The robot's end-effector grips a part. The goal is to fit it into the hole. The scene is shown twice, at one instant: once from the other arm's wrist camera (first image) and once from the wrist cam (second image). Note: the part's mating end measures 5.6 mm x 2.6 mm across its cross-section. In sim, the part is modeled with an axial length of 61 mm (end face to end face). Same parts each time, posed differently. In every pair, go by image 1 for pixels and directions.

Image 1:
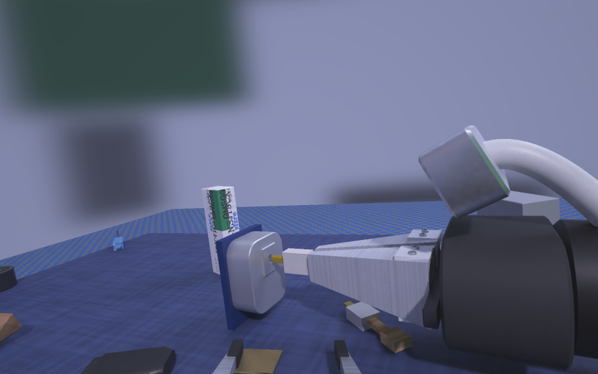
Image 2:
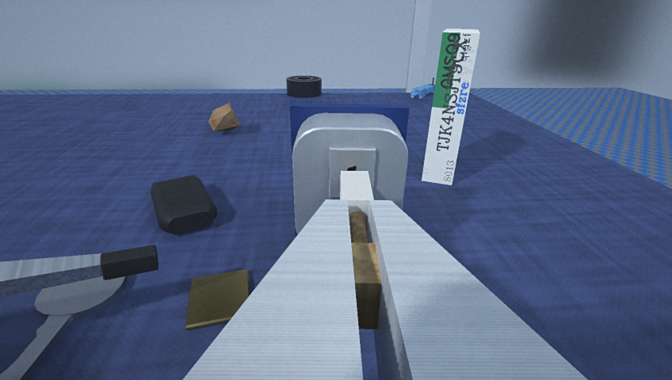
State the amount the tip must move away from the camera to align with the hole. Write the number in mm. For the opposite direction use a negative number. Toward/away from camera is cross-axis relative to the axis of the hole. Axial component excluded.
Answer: 0
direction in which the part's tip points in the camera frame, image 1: [-0.87, 0.03, 0.49]
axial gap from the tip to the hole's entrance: 2 mm

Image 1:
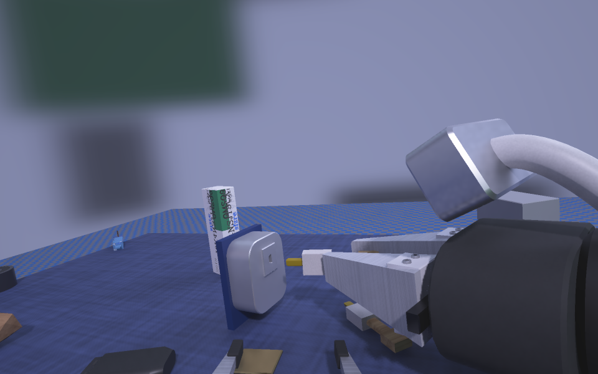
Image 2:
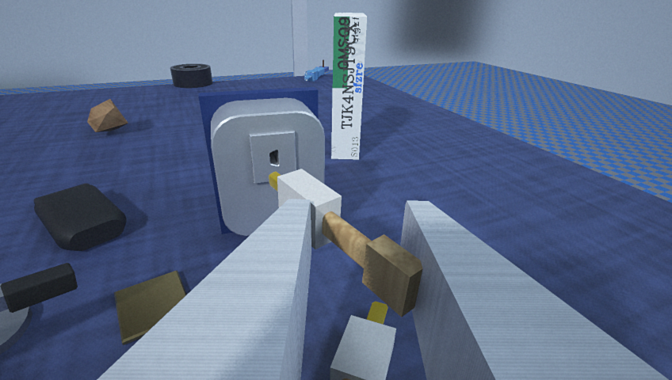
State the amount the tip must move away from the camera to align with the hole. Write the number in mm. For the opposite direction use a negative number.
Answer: 3
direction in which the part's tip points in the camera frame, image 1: [-0.99, 0.05, 0.14]
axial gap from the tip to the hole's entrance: 15 mm

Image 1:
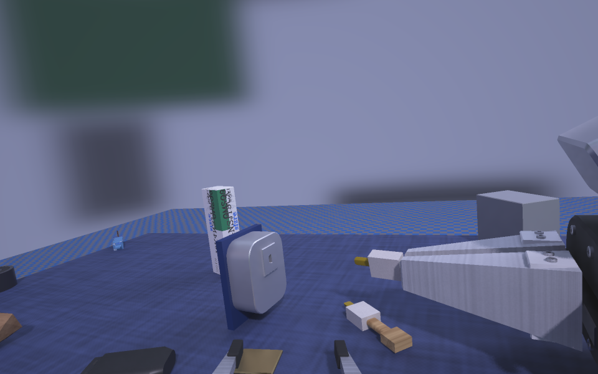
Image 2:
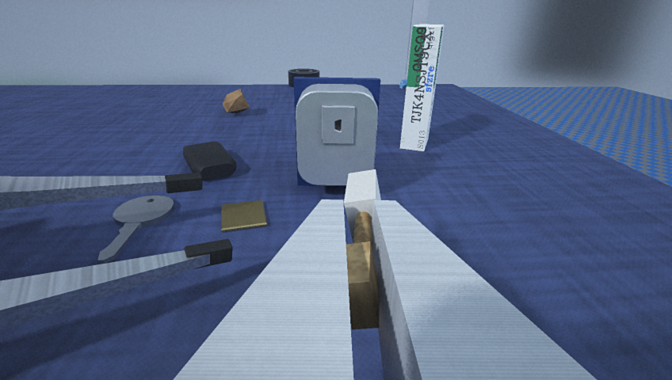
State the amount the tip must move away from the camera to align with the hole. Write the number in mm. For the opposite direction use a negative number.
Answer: -9
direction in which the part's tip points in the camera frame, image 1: [-0.82, 0.01, 0.57]
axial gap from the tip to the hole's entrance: 59 mm

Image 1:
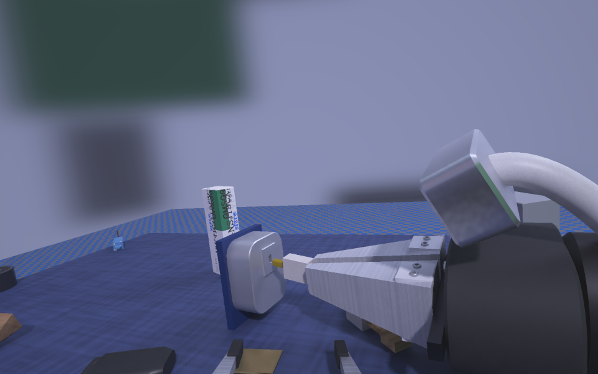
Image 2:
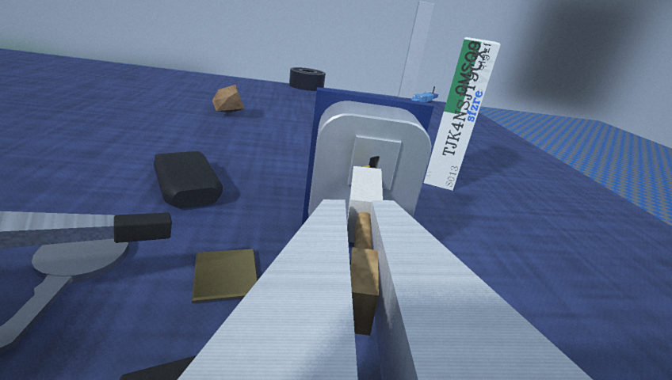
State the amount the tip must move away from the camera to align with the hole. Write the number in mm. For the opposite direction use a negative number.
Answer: 3
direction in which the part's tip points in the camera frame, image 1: [-0.84, -0.07, 0.54]
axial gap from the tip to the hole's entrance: 4 mm

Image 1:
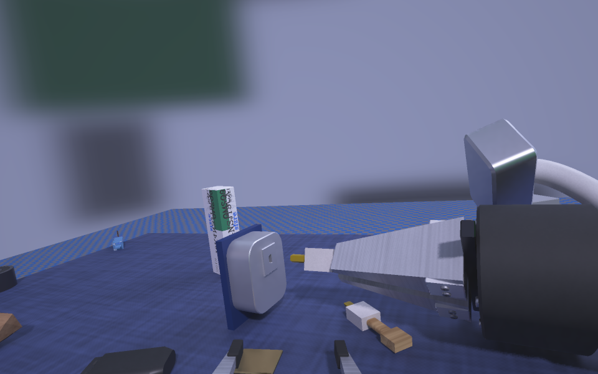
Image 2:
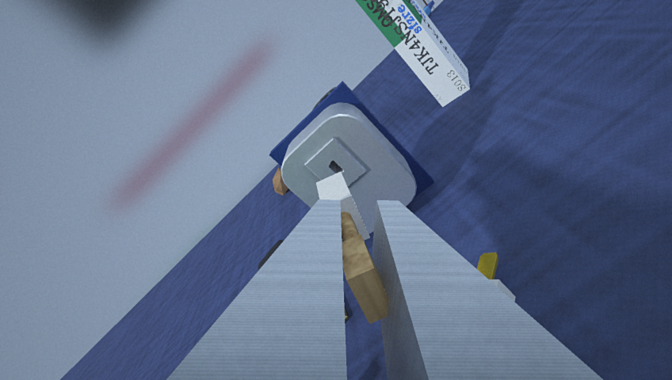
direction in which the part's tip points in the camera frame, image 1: [-0.94, 0.02, 0.35]
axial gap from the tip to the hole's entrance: 17 mm
